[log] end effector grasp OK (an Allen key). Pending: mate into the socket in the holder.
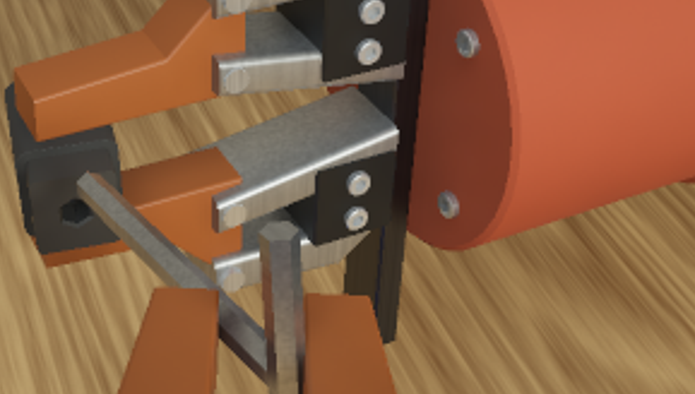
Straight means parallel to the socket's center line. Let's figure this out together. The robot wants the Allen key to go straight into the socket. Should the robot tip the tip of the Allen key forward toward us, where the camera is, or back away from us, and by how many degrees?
Forward toward us, 7 degrees.
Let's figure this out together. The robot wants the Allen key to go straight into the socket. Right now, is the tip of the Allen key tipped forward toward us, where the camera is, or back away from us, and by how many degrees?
Back away from us, 7 degrees.
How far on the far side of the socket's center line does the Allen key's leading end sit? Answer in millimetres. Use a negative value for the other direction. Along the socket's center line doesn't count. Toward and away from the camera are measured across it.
-10.1
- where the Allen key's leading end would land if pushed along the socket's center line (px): [81, 158]
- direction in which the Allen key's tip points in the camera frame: [-0.49, -0.30, 0.82]
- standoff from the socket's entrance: 6.7 mm
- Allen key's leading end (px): [88, 184]
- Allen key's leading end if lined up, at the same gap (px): [82, 239]
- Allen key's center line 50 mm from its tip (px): [262, 354]
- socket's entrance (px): [76, 213]
